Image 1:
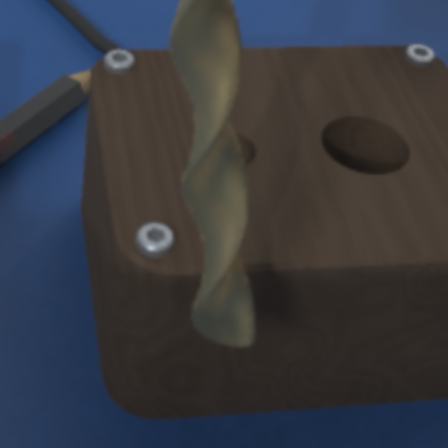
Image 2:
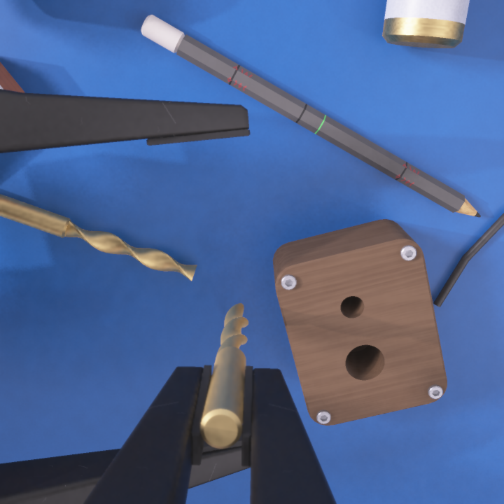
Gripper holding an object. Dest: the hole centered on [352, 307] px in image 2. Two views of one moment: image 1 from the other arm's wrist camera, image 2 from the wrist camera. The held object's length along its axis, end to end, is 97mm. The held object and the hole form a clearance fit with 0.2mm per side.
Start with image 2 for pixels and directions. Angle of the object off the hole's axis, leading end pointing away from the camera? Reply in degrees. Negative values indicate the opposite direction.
9
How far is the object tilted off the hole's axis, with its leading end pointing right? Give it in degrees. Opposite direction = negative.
-1
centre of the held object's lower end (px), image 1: (223, 332)
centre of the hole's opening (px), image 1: (230, 148)
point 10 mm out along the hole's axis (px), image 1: (237, 99)
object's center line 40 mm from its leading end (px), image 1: (207, 77)
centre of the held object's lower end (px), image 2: (237, 313)
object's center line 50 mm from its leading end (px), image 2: (231, 356)
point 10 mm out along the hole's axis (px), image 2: (356, 317)
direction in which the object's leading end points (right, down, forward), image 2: [0.01, -0.13, 0.99]
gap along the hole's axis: 4.5 mm
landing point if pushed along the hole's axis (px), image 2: (238, 308)
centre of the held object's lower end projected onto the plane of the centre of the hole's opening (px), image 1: (220, 357)
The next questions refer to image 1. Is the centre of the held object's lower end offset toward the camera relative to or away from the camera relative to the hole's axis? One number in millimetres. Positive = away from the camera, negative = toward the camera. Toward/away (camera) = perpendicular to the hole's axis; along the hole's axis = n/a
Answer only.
-41.9
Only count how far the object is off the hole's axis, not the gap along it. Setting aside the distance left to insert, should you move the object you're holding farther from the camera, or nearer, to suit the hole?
Farther
